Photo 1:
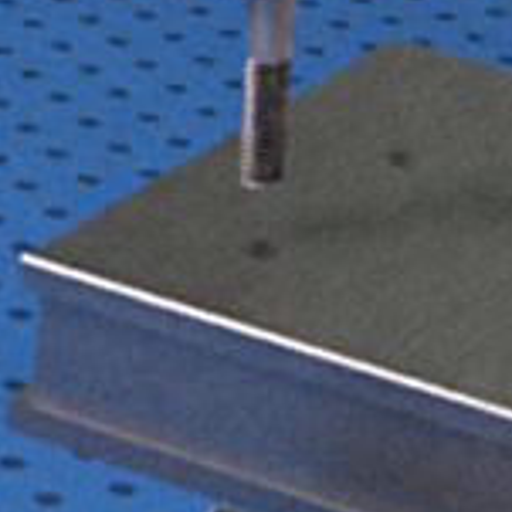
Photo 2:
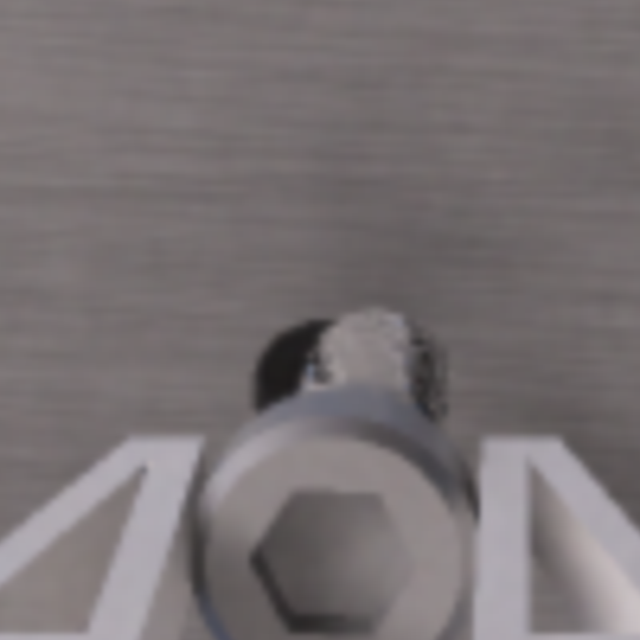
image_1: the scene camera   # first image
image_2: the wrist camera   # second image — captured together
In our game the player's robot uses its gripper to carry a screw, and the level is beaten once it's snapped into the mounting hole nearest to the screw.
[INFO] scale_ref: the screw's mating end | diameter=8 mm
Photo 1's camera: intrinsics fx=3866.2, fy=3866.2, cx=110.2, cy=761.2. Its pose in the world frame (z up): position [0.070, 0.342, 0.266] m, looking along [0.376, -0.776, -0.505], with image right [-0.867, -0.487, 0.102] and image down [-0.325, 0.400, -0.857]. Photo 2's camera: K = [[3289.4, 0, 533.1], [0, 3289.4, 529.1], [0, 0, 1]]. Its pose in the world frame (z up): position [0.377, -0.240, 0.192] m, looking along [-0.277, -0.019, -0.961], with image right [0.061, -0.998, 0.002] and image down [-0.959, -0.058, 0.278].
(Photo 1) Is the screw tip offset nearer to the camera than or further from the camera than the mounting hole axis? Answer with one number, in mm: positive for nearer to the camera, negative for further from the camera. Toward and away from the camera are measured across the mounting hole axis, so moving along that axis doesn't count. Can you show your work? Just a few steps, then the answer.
Photo 1: tip at (260, 181), mounting hole at (262, 249)
Photo 2: tip at (378, 377), mounting hole at (326, 391)
Let g be the gap along the axis, d the offset away from photo 1's camera, and s the offset to the right in photo 1
s ≈ -1.9 mm
In photo 1 it looks 11.7 mm out along the axis: 0.92 g + 0.38 d = 11.7
In photo 2 it looks 2.6 mm across the axis (right is positive): 0.81 d + 0.58 s = 2.6
Solving: g = 10.8 mm, d = 4.6 mm
Answer: -4.6
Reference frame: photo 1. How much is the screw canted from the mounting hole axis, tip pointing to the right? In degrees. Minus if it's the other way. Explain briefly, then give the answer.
Tip at (260, 181)
30 mm back along its center line: (272, 14)
If it were straight, that would be at (282, 16)
The difference has a component of 10.3 px to the left
At about 5.87 px/mm, that's 10.3 / 5.87 = 1.8 mm
Its tail end leans asin(1.8 / 30) = 3° that way, so its tip points to the right
Answer: +3
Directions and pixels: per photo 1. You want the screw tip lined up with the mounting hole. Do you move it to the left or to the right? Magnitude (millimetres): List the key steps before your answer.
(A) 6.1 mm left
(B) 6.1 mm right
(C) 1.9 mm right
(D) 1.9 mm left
Tip at (260, 181), mounting hole at (262, 249)
Gap along the axis ≈ 10.8 mm
Pushed straight in, it lands at (253, 238)
Its miss has a component of 11.0 px to the left
Scale that way ≈ 5.71 px/mm
Offset = 11.0 / 5.71 = 1.9 mm
Answer: C
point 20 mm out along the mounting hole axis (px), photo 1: (276, 142)
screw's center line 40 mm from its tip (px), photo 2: (340, 534)
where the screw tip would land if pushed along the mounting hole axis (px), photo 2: (386, 334)
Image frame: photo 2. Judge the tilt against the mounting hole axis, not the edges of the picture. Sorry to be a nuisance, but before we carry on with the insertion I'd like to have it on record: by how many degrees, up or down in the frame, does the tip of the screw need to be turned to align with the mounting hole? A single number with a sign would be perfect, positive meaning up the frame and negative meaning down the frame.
+4°
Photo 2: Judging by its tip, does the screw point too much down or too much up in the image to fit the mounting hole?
down
